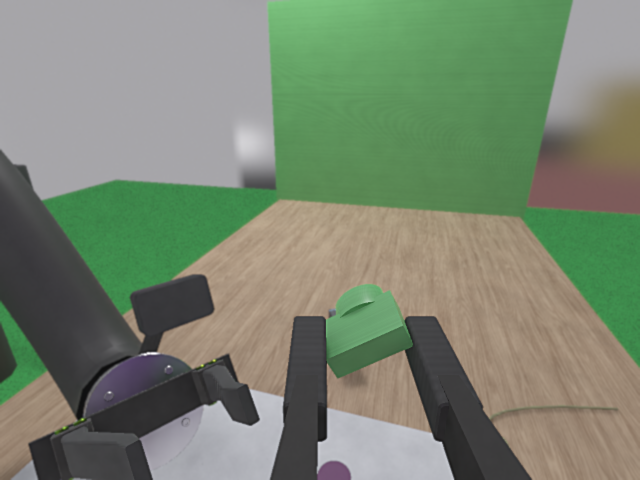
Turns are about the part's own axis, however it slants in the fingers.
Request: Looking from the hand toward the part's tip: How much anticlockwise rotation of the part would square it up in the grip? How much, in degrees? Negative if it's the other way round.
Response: -28.6
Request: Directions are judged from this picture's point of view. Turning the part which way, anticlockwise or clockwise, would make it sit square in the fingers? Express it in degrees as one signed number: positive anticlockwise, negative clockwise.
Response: -28.6
